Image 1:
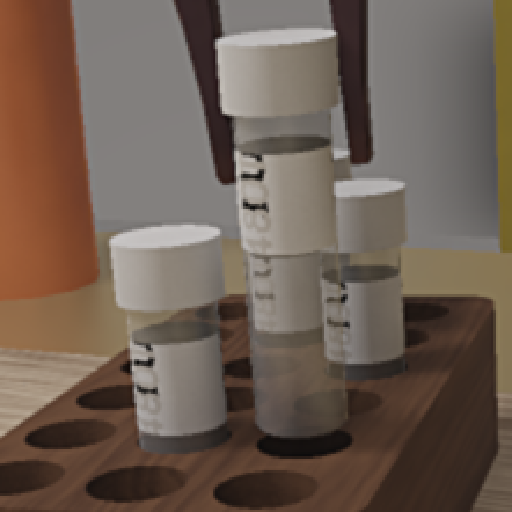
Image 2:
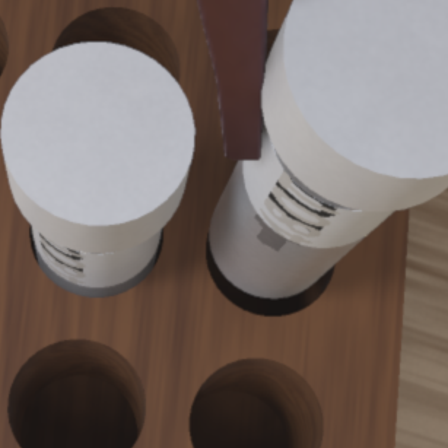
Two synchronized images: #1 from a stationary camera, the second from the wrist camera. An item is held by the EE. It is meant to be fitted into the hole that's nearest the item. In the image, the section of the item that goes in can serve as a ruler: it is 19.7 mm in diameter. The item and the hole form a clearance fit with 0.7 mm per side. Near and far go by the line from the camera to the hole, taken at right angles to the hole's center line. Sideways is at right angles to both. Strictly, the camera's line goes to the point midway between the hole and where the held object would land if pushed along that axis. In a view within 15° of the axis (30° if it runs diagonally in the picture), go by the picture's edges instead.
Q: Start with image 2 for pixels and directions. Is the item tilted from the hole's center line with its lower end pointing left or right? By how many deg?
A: Left, 2°
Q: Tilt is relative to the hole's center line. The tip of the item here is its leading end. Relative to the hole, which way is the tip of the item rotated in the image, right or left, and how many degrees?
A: Left, 2 degrees
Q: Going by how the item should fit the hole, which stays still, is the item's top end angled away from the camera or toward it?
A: The top end is angled 3 degrees toward the camera.
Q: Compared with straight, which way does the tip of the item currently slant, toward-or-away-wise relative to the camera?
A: Away from the camera
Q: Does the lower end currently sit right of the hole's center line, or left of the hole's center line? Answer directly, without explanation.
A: Left
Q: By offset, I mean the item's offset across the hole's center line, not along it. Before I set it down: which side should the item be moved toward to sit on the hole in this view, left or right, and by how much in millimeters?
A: Right, 1.2 millimeters
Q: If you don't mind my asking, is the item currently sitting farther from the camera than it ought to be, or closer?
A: farther
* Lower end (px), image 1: [302, 423]
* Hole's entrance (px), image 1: [304, 442]
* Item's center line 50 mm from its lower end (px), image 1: [287, 197]
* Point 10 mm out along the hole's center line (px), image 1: [301, 398]
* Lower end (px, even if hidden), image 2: [270, 237]
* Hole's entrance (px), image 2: [271, 252]
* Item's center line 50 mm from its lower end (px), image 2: [336, 149]
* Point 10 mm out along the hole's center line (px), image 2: [280, 235]
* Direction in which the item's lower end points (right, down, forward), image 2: [-0.12, 0.13, 0.98]
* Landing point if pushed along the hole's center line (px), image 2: [267, 243]
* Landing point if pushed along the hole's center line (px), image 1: [303, 440]
